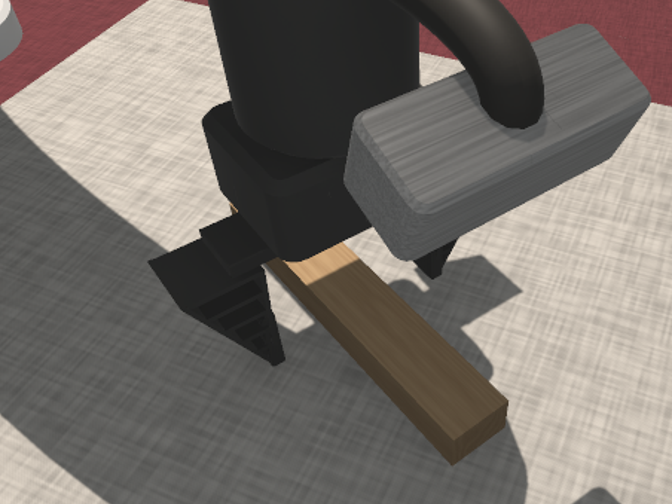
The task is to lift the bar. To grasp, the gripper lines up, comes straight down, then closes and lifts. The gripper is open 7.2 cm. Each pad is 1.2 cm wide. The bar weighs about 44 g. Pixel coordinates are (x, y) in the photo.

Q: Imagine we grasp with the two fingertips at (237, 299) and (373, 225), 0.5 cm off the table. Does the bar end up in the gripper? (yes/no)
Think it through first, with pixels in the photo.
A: Way in: clear.
The fingers overlap it by 1.3 cm from their tips.
Width at the pads: 2.5 cm
Once gripped, the pads press on it head-on.
Weight: about 44 g
Center of mass: (353, 304), 3.7 cm horizontally from the middle of where it's gripped
The pads can hold that.
Answer: yes
